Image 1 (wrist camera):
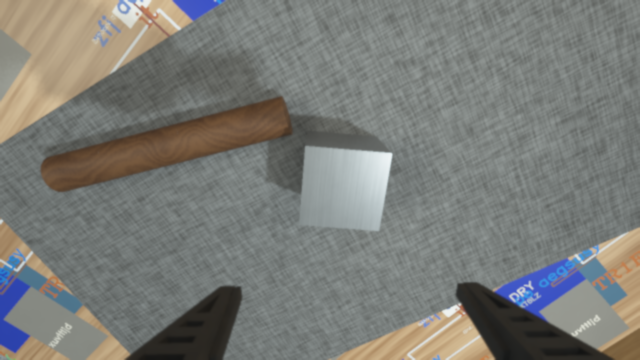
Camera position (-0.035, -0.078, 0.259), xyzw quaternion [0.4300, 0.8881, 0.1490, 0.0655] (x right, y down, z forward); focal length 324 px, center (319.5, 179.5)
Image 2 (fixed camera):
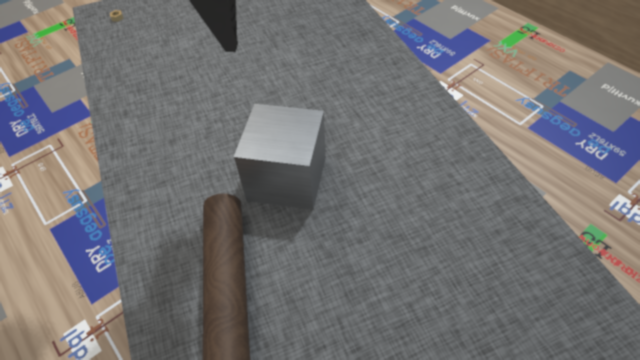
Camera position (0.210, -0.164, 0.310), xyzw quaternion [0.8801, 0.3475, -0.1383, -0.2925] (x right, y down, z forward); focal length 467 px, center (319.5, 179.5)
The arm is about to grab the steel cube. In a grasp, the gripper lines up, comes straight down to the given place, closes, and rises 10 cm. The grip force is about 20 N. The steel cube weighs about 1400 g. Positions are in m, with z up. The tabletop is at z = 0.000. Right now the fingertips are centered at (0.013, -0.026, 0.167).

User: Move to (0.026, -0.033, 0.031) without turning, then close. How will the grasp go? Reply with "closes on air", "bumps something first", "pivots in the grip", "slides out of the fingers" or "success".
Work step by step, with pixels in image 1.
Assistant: Open fingertips: (264, 178) and (361, 177)
Their height above the table: 0.031 m
Way in: a finger hits the steel cube at (369, 186).
Answer: bumps something first

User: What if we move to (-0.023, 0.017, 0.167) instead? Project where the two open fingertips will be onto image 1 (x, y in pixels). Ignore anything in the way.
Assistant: (409, 286) and (621, 283)

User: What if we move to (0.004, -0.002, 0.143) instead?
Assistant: (315, 269) and (488, 266)

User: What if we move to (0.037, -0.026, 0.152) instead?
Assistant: (217, 305) and (398, 303)
